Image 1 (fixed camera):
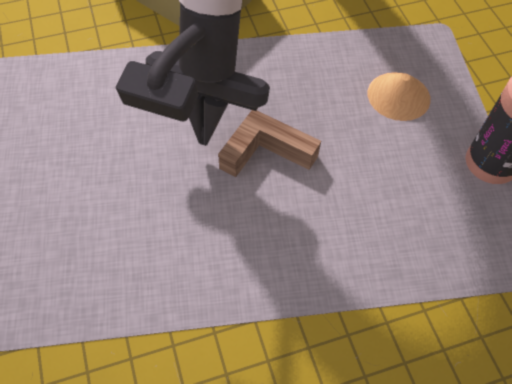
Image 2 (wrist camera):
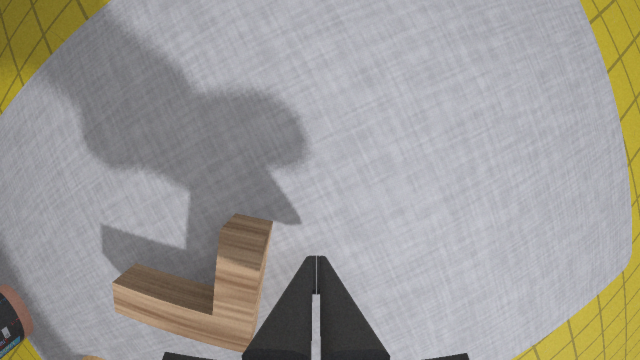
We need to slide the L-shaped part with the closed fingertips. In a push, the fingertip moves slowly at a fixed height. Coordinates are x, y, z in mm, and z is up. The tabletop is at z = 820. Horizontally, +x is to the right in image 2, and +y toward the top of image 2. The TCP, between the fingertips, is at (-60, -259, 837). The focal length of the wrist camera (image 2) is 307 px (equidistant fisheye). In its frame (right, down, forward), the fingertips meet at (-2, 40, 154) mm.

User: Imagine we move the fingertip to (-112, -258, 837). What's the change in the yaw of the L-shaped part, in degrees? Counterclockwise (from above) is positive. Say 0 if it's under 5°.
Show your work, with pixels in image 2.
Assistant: The push goes from (316, 258) to (219, 255).
In image 2, it goes mostly left.
The center of mass is at (204, 294).
The push's line passes above the center of mass.
Pushing left, above the center of mass, turns it counterclockwise.
Answer: 22
